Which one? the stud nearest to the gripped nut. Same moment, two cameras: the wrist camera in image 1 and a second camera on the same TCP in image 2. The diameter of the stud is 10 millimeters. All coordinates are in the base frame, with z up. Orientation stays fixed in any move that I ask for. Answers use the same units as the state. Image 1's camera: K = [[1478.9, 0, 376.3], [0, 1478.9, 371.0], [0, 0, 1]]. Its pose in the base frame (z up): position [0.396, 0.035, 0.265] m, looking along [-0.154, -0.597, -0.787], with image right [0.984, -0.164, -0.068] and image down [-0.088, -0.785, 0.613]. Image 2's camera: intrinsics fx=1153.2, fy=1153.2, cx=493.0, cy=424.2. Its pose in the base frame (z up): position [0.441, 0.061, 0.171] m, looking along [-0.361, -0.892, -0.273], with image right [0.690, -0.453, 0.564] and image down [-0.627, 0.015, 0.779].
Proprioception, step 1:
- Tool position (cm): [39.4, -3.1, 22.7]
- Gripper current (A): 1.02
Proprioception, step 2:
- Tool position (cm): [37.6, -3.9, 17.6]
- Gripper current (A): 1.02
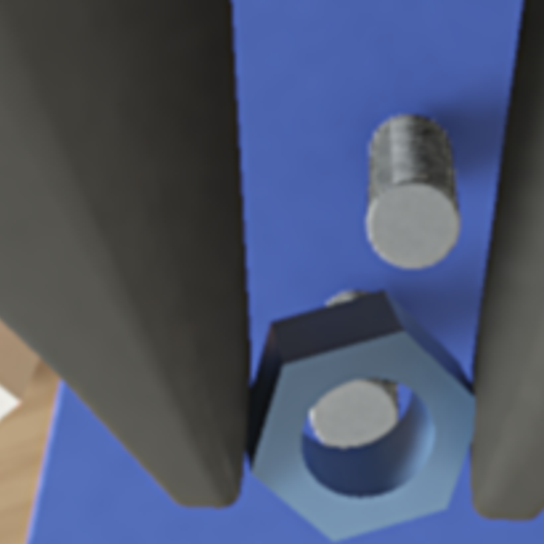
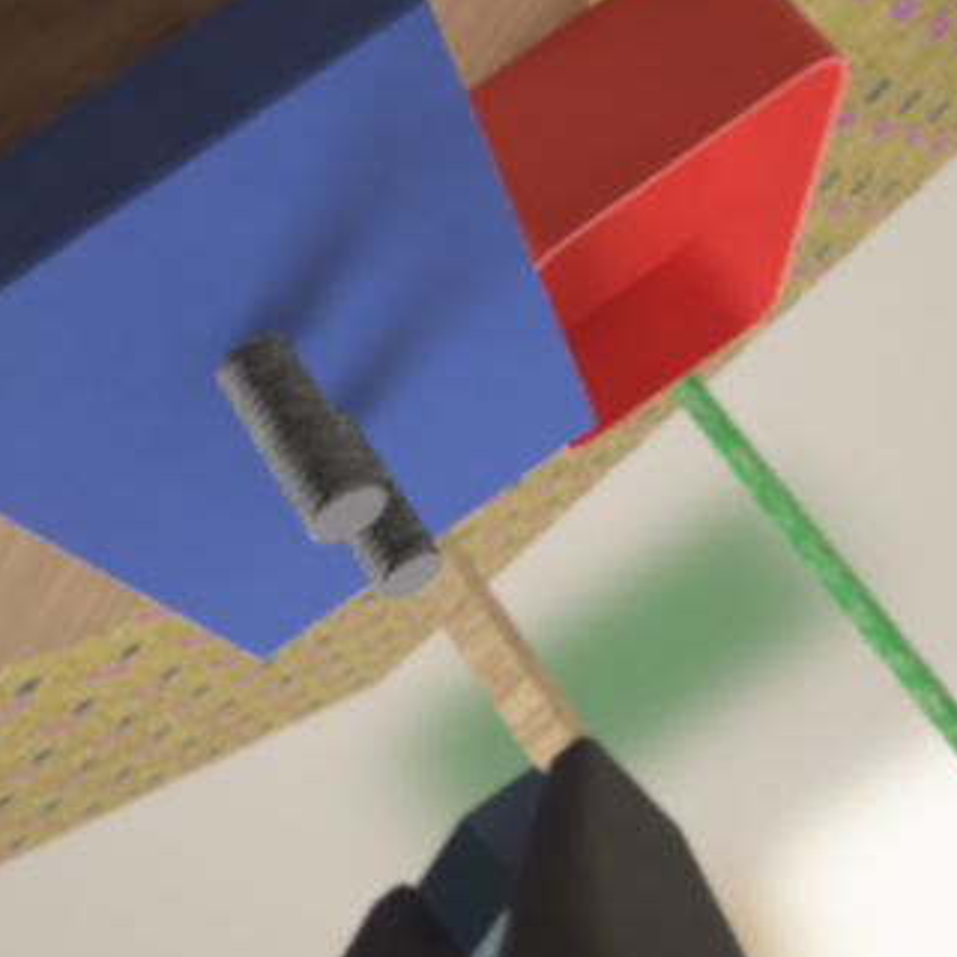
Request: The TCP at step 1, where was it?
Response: [39.4, -3.1, 22.7]
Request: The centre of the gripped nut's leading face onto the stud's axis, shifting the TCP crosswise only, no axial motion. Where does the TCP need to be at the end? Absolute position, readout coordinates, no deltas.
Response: [38.2, -3.9, 17.5]
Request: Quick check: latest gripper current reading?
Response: 1.02 A
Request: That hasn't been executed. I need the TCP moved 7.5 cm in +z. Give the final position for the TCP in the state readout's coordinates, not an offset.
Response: [37.6, -3.9, 25.1]
